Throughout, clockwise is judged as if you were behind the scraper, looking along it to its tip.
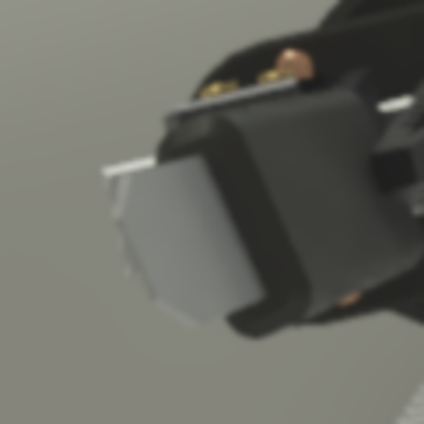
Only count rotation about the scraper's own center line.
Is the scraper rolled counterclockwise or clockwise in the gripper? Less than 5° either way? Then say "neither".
Clockwise
